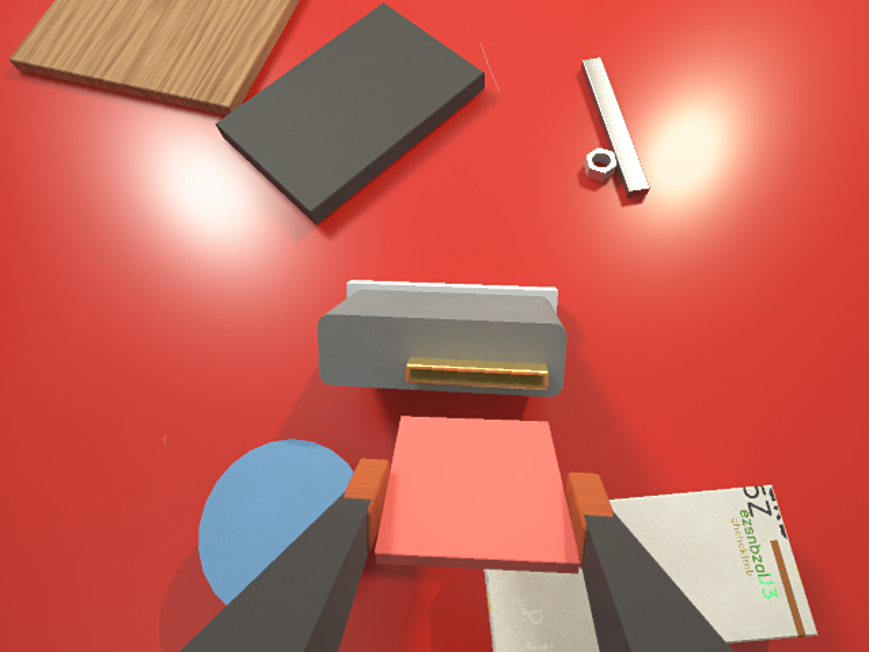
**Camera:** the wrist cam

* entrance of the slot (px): (476, 377)
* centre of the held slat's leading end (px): (473, 423)
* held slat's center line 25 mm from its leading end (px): (474, 480)
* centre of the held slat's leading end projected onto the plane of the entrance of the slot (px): (475, 399)
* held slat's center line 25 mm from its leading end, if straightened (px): (471, 463)
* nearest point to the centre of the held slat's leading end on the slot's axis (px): (474, 398)
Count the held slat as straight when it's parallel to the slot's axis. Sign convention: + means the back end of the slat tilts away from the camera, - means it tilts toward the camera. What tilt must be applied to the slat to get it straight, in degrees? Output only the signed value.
-10.9
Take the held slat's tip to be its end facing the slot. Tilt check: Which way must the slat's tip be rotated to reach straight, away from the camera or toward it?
The tip must be rotated 10.9° away from the camera.
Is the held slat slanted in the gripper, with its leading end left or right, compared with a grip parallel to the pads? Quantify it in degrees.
2.5 degrees left
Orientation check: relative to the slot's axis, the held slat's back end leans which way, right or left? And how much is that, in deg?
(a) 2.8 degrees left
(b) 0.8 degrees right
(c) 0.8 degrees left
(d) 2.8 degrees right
d
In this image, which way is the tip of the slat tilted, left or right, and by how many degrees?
Left, 2.8 degrees
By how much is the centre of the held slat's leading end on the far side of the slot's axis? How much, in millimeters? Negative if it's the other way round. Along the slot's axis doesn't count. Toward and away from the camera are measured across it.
7.7
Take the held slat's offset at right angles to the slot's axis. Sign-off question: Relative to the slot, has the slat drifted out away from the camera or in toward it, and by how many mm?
Out away from the camera, 7.7 mm
